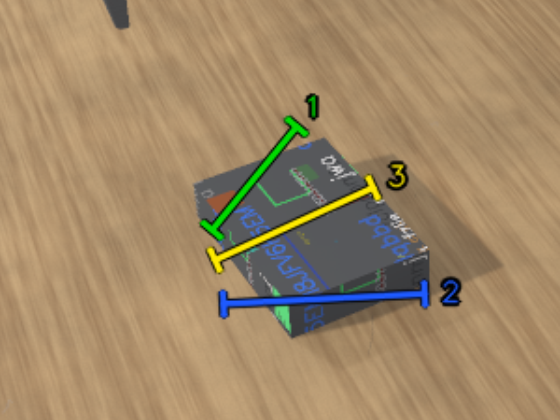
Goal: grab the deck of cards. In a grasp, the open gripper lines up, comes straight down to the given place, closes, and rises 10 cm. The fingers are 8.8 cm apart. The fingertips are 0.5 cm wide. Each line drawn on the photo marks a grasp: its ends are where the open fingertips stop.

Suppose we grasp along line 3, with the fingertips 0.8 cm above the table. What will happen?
It's held firmly, and lifts cleanly.
